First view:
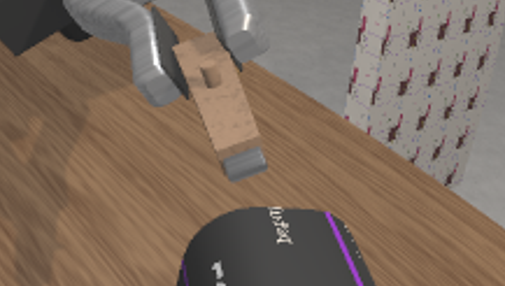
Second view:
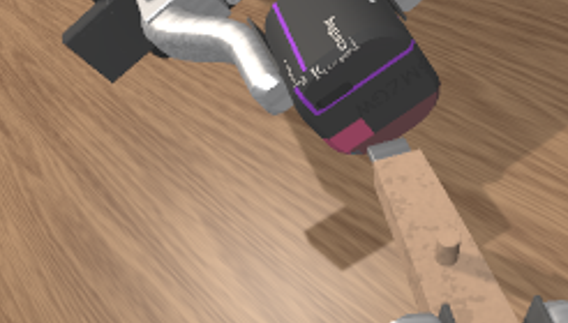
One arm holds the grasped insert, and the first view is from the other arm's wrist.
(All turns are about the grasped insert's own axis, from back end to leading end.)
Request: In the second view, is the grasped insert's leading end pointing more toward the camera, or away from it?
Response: away
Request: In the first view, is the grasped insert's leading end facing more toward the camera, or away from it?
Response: toward
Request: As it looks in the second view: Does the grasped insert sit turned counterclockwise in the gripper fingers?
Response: yes
